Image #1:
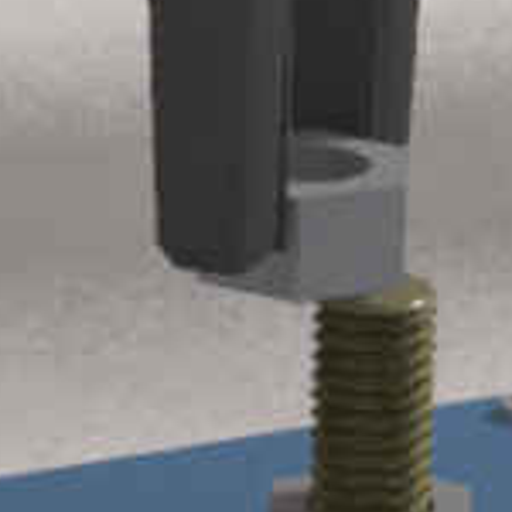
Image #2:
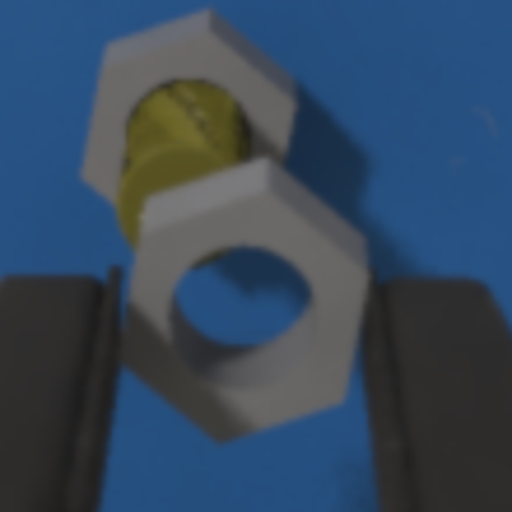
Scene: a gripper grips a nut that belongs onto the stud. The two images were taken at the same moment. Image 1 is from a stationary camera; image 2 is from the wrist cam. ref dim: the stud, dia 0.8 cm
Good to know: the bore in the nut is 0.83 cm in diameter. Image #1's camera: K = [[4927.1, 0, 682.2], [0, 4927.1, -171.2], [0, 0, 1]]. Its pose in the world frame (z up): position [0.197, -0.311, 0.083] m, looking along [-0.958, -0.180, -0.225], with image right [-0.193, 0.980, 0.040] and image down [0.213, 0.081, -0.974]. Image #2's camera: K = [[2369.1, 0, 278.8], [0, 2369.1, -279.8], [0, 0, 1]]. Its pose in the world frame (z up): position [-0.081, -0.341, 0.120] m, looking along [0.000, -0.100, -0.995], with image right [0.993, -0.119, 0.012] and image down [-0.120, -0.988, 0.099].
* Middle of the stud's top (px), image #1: [375, 287]
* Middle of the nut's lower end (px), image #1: [303, 267]
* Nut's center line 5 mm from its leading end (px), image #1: [304, 191]
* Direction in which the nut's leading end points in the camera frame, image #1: [-0.04, 0.97, 0.22]
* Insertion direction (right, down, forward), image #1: [-0.04, 0.97, 0.22]
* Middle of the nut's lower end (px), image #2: [243, 276]
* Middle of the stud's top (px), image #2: [181, 208]
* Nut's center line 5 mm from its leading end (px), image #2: [243, 306]
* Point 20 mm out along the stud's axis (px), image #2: [169, 329]
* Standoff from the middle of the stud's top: 1.9 mm
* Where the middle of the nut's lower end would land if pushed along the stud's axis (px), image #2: [243, 266]
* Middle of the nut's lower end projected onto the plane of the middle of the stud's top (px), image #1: [302, 297]

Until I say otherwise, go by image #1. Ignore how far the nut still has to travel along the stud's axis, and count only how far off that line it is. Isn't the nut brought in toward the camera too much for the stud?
Yes

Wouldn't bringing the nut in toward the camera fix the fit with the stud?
No

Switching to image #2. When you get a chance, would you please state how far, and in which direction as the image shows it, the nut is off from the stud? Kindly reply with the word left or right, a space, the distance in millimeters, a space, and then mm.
right 3.8 mm
